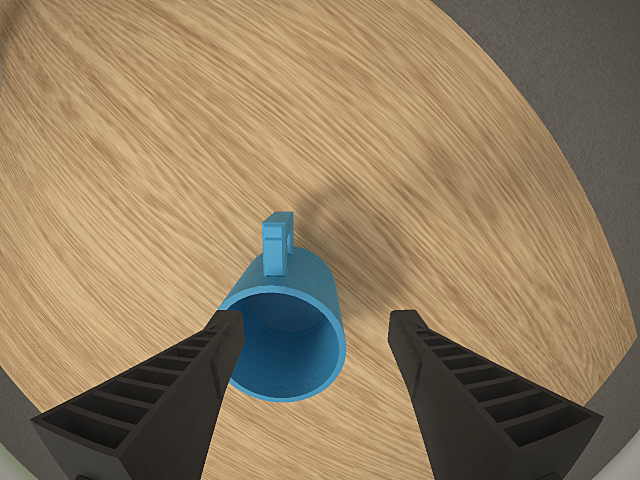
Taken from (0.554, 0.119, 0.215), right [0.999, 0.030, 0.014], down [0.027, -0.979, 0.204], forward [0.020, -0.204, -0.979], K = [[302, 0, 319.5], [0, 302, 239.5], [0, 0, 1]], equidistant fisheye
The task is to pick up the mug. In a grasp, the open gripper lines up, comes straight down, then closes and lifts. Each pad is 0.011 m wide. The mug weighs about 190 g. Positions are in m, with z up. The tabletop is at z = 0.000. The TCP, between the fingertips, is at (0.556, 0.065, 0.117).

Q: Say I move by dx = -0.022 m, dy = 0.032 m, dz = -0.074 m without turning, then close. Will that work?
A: Yes

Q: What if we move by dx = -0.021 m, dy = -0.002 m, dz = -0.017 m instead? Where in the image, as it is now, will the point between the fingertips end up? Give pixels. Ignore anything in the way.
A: (266, 311)

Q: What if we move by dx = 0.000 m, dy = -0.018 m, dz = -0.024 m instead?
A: (315, 337)
